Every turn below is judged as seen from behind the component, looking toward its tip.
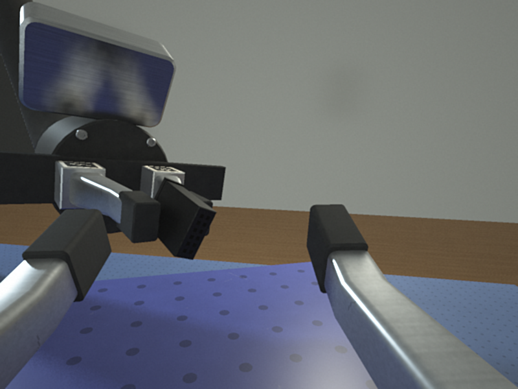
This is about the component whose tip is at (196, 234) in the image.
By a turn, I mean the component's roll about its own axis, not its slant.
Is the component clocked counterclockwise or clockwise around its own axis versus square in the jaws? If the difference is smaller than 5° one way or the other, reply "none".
counterclockwise
